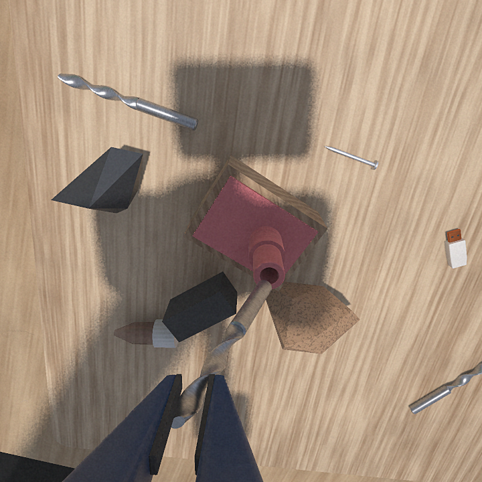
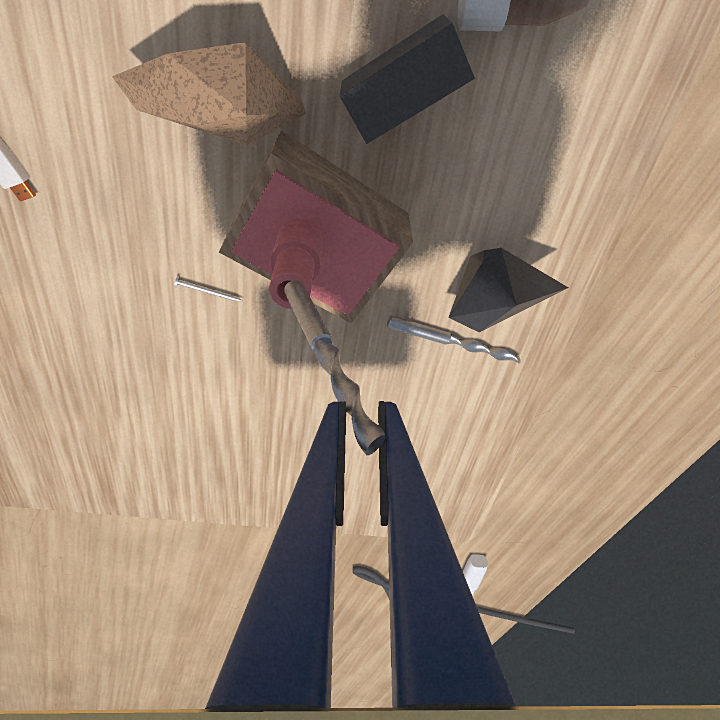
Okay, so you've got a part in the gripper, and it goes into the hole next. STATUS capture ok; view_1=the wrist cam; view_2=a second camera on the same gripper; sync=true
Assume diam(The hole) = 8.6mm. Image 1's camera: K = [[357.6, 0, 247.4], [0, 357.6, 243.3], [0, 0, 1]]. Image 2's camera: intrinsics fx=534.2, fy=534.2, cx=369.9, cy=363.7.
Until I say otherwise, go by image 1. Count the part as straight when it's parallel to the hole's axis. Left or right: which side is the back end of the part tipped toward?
Left
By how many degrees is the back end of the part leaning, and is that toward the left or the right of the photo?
20°, toward the left.
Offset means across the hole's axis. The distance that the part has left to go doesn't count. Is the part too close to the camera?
No.
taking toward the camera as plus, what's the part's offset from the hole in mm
-3 mm
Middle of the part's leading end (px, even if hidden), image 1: (264, 286)
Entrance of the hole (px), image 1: (269, 276)
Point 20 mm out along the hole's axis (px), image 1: (272, 300)
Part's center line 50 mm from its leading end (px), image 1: (218, 358)
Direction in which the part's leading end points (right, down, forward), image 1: [0.34, -0.37, 0.86]
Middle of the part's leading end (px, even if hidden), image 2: (293, 288)
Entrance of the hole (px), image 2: (289, 291)
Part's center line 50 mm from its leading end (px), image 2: (339, 377)
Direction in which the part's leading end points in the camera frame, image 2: [-0.35, -0.58, 0.73]
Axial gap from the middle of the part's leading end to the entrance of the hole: 3 mm
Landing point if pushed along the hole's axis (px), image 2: (294, 283)
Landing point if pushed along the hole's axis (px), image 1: (264, 282)
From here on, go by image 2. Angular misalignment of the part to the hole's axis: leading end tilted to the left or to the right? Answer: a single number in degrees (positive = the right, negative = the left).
-19
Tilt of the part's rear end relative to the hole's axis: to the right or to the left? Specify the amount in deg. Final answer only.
Right, 19°
